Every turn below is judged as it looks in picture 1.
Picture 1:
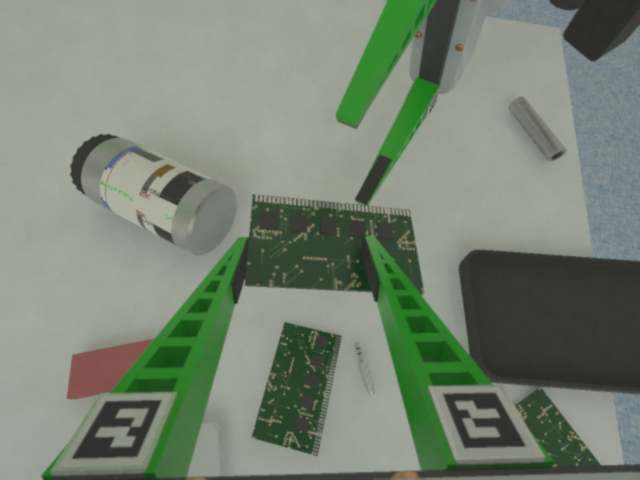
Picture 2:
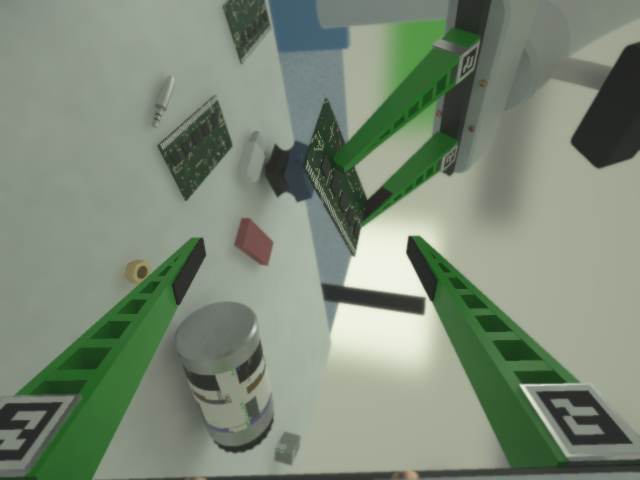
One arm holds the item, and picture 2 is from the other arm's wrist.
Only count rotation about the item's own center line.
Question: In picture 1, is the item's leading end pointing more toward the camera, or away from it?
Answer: Away
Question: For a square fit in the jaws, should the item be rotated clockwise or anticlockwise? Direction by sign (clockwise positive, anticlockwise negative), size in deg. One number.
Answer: -10.4
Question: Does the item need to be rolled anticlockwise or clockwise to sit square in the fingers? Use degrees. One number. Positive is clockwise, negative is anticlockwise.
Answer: -10.4
